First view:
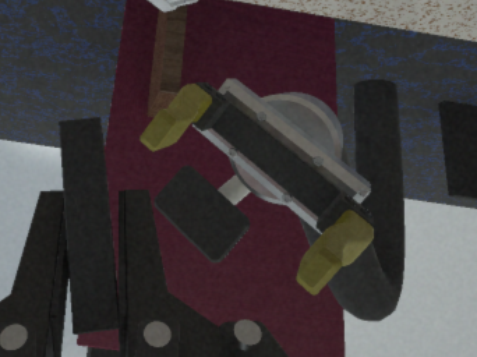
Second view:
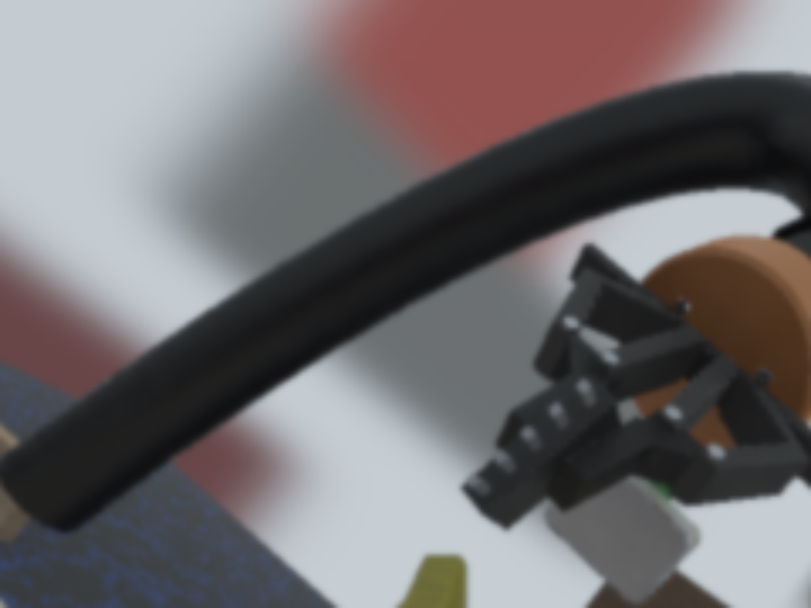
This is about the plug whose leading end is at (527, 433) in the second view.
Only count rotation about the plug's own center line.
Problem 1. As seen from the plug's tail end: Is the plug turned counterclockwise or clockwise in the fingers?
Counterclockwise
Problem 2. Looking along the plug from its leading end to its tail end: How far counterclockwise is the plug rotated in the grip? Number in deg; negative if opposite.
-6
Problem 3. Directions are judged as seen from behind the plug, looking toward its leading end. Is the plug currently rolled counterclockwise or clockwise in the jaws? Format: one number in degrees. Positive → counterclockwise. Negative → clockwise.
+6
